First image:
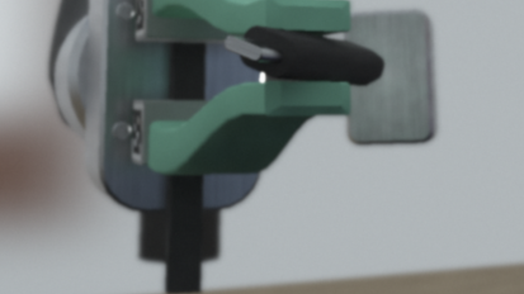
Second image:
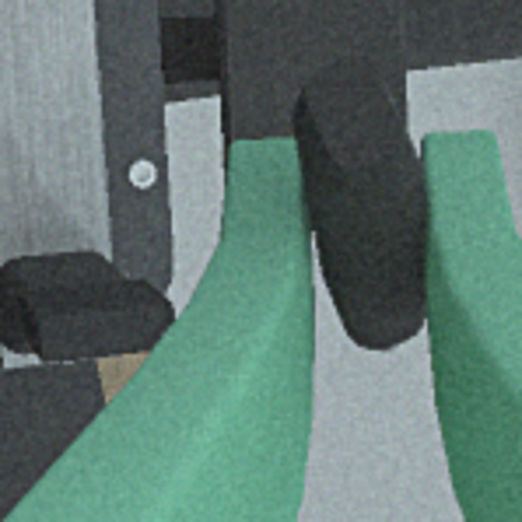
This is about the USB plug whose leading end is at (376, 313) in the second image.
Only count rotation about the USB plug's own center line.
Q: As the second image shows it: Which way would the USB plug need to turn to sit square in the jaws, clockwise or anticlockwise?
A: Clockwise

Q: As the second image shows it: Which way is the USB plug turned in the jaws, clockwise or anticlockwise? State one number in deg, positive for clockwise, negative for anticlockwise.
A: -19

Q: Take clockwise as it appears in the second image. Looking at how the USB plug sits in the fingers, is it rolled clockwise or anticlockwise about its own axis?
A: Anticlockwise
